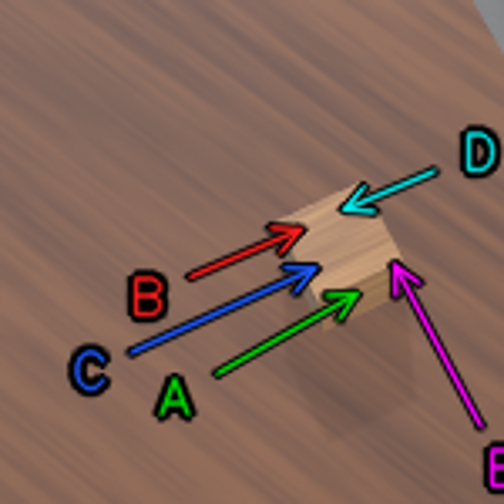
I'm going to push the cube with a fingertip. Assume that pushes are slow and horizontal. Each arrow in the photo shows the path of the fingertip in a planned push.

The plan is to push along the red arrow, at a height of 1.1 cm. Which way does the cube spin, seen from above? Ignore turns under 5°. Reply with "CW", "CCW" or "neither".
CW
